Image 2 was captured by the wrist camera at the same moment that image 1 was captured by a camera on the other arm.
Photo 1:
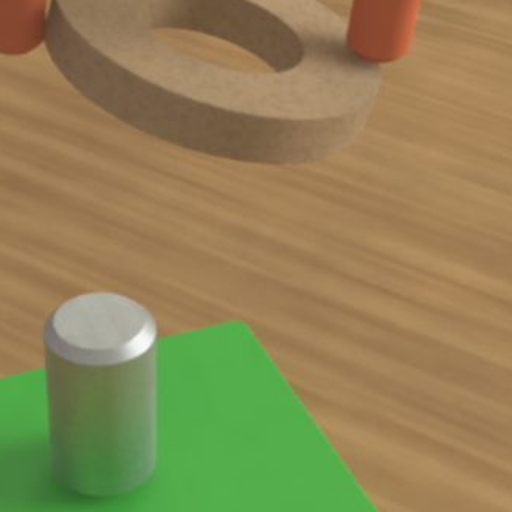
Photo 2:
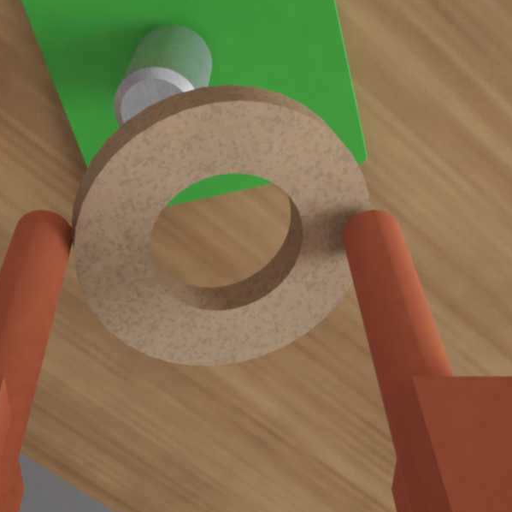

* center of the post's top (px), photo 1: [99, 320]
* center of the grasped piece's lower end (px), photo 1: [205, 72]
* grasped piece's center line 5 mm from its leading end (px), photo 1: [215, 43]
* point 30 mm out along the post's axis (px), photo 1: [94, 176]
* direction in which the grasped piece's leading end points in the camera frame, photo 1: [-0.25, 0.72, 0.65]
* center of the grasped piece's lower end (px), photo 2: [217, 223]
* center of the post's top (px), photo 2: [156, 112]
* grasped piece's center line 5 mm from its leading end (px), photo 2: [223, 237]
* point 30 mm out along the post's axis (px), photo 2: [135, 170]
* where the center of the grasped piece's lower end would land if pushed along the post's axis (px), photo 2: [233, 118]
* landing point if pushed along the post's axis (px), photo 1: [198, 317]
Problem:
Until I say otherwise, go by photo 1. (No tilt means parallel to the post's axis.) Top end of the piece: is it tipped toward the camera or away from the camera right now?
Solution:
away
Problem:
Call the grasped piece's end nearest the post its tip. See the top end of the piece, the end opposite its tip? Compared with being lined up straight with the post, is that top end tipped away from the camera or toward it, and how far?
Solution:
Away from the camera, 2 degrees.
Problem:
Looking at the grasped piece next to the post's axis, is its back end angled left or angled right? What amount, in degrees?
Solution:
right, 16°
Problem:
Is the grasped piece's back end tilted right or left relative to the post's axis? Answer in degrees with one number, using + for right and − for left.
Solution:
16
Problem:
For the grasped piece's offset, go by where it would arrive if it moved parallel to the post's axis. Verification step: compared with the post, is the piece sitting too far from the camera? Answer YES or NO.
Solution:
YES
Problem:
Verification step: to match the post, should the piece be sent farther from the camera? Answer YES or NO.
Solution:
NO
